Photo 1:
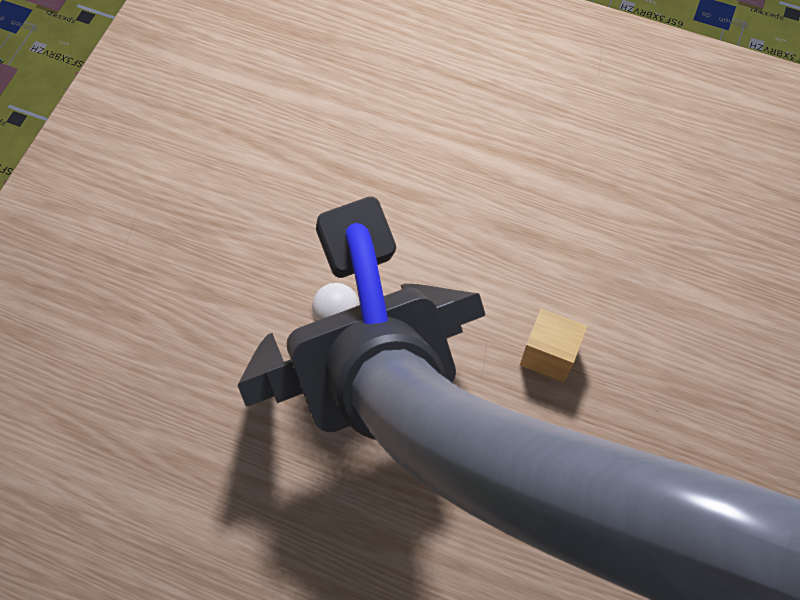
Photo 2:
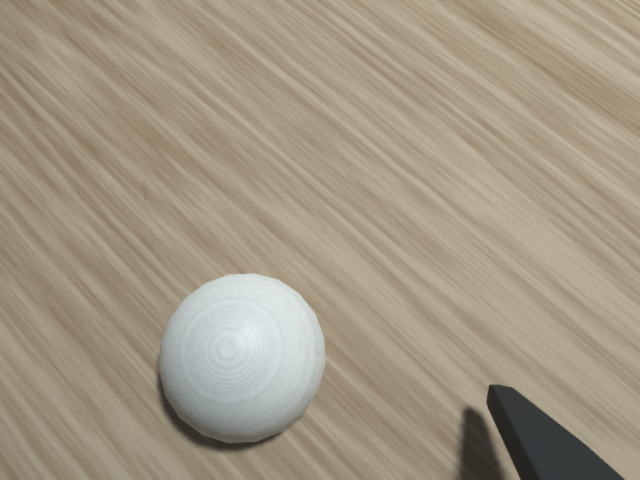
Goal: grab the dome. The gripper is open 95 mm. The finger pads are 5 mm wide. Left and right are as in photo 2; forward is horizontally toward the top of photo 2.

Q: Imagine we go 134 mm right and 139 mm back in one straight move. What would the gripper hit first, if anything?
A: The block
